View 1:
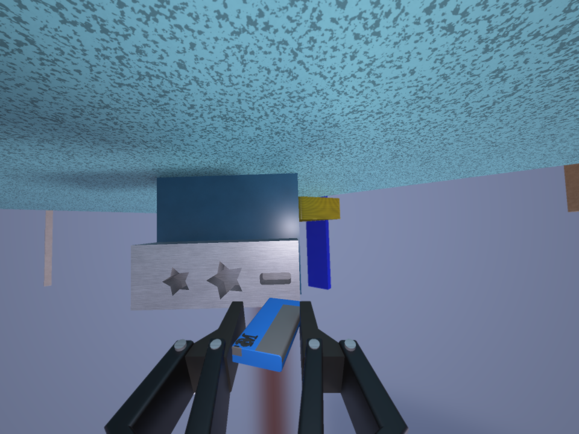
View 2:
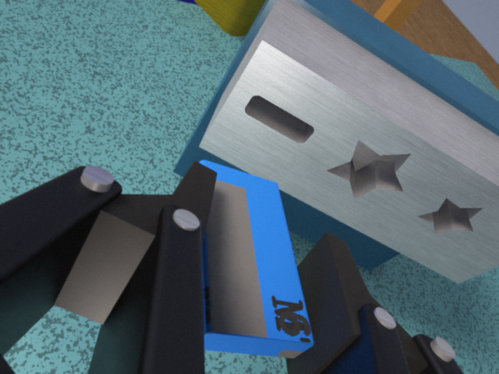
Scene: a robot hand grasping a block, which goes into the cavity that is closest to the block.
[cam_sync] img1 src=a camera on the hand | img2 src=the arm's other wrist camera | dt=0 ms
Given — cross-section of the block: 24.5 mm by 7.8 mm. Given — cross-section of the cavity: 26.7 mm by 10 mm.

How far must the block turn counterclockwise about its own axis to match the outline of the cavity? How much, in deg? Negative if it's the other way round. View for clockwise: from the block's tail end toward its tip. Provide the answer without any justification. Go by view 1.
1
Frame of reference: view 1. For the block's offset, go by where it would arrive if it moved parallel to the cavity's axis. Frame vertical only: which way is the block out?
Toward the bottom
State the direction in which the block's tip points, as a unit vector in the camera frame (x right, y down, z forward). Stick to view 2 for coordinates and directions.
[-0.12, -0.72, 0.69]
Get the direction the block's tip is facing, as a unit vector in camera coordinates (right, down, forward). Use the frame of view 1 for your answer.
[0.28, -0.11, 0.95]
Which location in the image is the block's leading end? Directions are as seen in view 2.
(235, 180)
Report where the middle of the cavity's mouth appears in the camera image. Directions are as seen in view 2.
(279, 120)
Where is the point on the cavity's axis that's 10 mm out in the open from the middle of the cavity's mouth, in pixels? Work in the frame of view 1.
(274, 281)
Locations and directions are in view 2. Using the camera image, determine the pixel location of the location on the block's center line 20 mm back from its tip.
(243, 238)
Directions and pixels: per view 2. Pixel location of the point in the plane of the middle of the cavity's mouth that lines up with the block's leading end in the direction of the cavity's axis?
(263, 93)
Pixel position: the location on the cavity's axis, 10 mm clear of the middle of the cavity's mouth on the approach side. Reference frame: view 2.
(275, 137)
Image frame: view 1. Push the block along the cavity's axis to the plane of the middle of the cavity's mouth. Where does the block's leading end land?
(287, 286)
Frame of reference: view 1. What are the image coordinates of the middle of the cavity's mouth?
(275, 278)
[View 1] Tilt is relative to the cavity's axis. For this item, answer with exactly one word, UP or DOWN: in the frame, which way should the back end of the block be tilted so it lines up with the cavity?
UP
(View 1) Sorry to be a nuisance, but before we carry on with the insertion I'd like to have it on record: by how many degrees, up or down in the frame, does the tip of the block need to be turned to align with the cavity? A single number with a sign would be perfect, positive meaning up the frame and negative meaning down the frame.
-9°
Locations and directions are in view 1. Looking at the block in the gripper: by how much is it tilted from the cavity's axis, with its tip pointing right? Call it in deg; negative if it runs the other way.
16
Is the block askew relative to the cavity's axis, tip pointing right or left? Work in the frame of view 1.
right
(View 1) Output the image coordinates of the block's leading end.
(286, 305)
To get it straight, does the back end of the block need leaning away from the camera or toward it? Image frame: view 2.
Away from the camera
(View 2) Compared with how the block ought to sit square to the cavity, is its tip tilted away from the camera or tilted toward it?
Away from the camera
